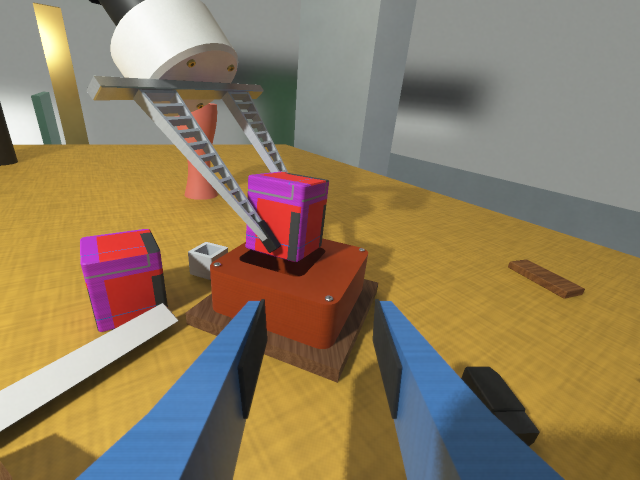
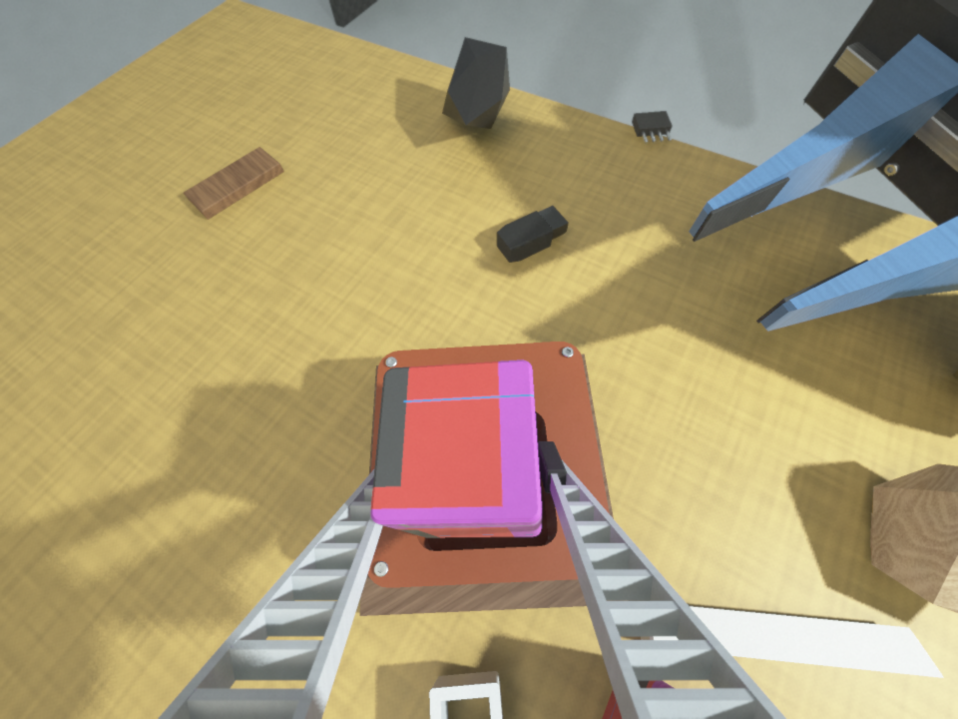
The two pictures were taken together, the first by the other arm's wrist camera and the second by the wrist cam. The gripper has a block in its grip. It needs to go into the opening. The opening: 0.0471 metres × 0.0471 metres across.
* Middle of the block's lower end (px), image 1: (285, 247)
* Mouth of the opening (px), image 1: (284, 254)
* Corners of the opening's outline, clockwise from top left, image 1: (235, 259), (271, 235), (328, 249), (300, 278)
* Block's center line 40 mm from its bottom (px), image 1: (289, 189)
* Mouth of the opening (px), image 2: (483, 475)
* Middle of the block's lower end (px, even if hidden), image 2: (479, 474)
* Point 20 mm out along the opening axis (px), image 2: (482, 462)
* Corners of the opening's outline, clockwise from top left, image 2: (418, 415), (543, 408), (560, 545), (416, 552)
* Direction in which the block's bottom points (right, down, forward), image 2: [0.14, 0.44, 0.89]
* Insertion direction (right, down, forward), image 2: [0.05, 0.45, 0.89]
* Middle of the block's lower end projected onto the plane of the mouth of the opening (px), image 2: (479, 477)
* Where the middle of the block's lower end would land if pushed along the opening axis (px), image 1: (284, 253)

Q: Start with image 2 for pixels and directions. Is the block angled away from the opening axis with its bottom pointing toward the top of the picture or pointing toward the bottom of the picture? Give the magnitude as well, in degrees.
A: Up, 1°

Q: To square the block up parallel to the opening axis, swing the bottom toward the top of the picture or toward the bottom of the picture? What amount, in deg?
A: Down, 1°

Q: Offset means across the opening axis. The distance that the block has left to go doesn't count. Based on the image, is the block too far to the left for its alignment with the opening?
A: Yes

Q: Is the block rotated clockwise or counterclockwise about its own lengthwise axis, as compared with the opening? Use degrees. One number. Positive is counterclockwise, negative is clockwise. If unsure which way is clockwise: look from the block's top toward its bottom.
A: -2

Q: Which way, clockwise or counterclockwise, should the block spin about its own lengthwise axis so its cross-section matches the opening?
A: Counterclockwise

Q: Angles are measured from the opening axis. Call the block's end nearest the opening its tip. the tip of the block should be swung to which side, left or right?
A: left
